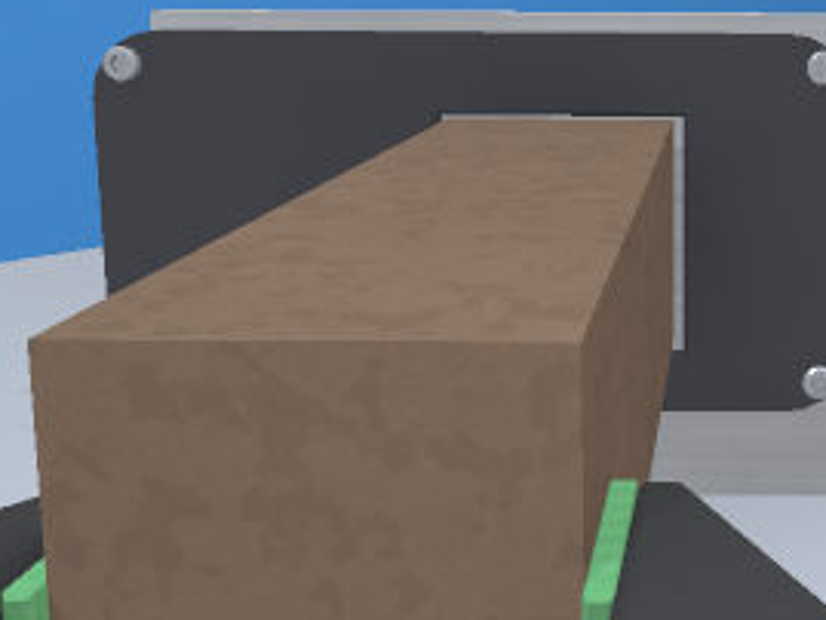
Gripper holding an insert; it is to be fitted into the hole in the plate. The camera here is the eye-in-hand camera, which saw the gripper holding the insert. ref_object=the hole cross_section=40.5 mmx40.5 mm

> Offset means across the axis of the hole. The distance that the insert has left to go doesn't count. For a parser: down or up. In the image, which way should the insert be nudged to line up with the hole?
down
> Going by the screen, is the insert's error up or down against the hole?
The error is up on the screen.
